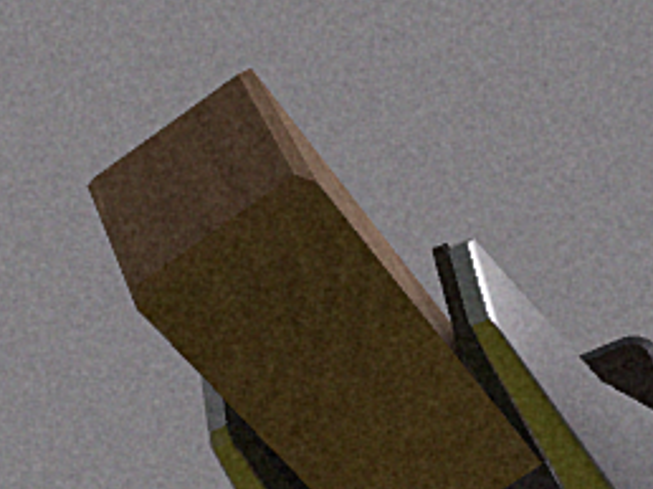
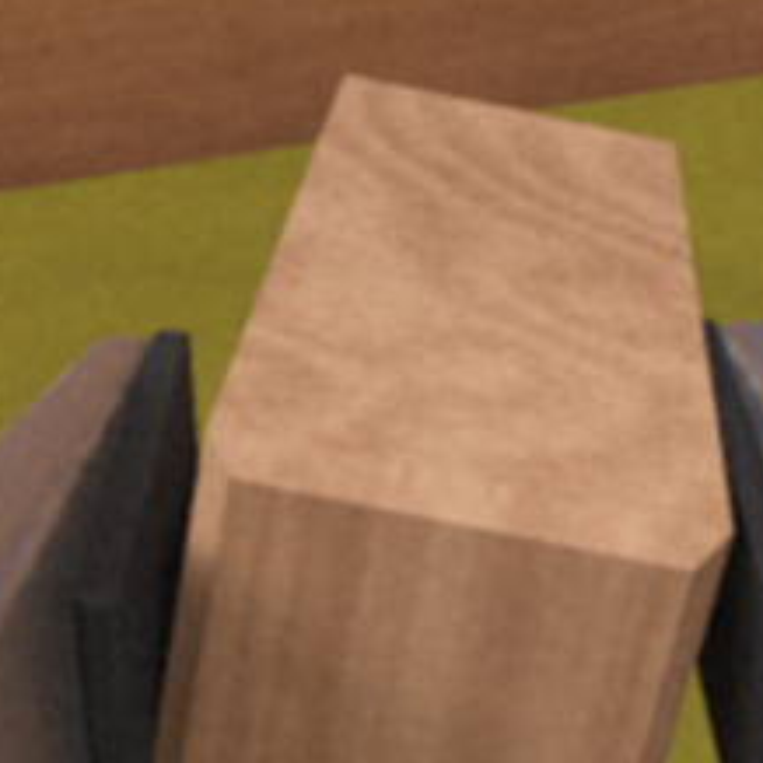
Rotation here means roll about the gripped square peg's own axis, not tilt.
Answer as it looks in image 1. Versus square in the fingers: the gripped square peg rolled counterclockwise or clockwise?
counterclockwise
